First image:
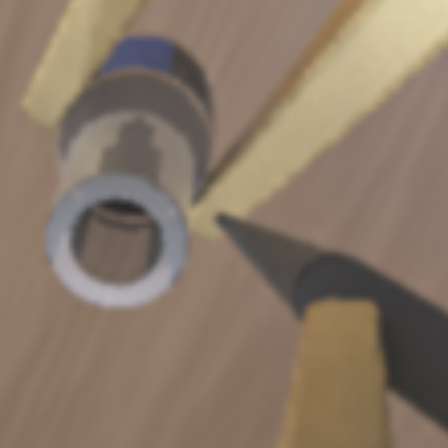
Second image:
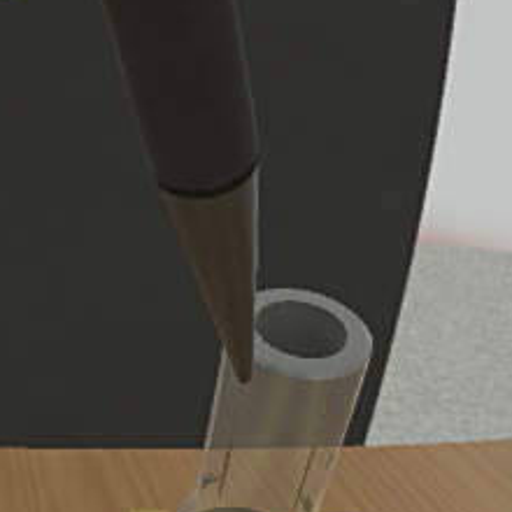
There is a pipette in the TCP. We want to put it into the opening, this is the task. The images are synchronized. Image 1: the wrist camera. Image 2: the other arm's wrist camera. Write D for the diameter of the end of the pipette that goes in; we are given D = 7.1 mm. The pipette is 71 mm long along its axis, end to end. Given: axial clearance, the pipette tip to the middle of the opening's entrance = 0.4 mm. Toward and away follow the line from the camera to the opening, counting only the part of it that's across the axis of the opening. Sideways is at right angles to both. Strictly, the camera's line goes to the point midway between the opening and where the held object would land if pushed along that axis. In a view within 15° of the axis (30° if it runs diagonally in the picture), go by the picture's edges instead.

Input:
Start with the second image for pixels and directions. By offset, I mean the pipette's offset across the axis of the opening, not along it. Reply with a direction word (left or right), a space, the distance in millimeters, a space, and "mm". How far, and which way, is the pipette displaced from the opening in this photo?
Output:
left 4.3 mm

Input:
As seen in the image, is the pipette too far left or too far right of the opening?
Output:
Too far left

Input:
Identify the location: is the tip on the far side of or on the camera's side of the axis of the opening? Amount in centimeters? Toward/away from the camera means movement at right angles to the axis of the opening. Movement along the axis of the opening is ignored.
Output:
Camera's side, 1.00 cm

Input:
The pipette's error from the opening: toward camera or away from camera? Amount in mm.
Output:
Toward camera, 10.0 mm.

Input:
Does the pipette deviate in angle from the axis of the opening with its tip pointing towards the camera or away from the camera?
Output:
Away

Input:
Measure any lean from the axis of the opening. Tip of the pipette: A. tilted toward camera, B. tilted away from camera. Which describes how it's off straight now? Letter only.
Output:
B

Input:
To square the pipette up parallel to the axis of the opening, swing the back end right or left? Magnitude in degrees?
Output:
Right, 11 degrees

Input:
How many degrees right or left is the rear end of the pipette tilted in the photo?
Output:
11° left.

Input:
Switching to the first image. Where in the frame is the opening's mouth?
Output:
(116, 242)

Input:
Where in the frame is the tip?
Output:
(220, 218)

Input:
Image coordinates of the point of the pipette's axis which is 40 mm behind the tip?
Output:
(418, 350)

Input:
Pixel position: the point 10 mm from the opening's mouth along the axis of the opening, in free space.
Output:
(110, 277)

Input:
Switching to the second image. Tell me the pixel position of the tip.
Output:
(244, 376)

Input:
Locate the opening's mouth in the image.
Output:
(301, 328)

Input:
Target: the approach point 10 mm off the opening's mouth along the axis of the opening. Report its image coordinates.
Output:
(320, 241)

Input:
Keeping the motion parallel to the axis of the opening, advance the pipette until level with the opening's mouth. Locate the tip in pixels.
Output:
(243, 380)

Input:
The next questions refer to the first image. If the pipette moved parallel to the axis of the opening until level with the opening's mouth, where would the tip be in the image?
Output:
(220, 217)

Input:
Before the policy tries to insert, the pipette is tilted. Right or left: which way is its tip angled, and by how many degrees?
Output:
Left, 21 degrees

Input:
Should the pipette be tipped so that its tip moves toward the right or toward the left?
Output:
Its tip should move toward the right.

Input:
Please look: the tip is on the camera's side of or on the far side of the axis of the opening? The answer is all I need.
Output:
Camera's side

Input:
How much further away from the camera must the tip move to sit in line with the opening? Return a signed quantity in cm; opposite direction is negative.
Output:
+0.37
